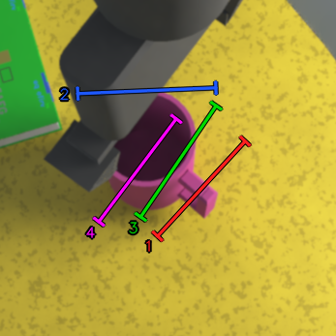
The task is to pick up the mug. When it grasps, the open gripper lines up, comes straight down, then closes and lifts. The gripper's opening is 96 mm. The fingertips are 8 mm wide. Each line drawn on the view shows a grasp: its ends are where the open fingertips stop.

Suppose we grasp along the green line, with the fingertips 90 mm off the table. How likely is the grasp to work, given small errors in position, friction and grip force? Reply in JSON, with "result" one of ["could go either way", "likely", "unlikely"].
{"result": "unlikely"}
